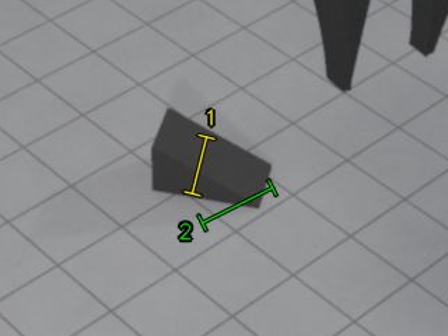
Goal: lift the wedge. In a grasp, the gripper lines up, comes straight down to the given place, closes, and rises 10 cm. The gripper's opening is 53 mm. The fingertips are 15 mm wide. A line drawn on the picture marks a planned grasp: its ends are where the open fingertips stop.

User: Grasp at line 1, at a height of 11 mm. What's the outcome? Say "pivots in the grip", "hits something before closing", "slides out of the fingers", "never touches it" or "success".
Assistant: success
